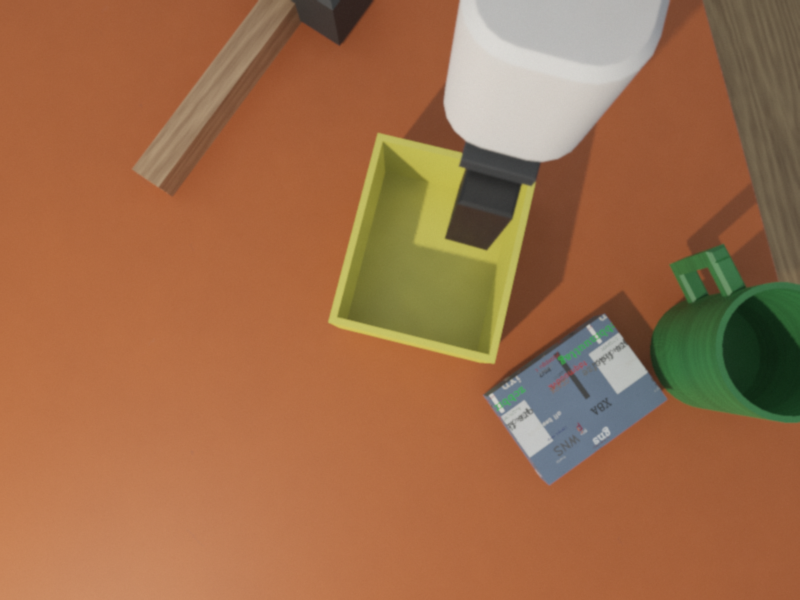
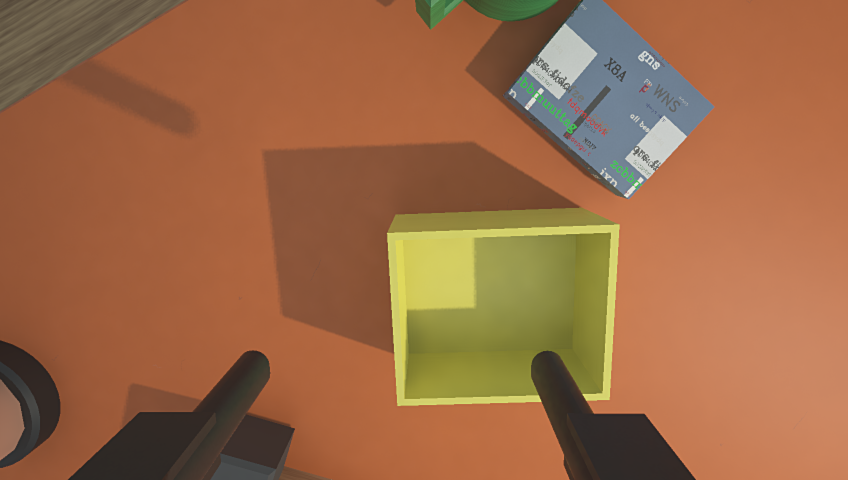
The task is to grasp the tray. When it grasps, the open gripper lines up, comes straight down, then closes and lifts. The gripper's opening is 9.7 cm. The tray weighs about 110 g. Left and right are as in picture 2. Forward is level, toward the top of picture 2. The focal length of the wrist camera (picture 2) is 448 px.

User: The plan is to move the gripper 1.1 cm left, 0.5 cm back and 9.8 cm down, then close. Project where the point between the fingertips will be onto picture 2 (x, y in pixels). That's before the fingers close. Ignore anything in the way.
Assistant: (391, 292)

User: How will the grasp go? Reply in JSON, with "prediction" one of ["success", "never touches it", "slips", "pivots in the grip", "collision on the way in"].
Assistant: {"prediction": "success"}

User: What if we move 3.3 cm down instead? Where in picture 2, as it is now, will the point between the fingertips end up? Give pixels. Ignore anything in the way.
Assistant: (405, 329)

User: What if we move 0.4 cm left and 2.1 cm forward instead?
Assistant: (389, 314)

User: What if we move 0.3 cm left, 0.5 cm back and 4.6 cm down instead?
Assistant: (401, 329)

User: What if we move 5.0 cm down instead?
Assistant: (406, 315)
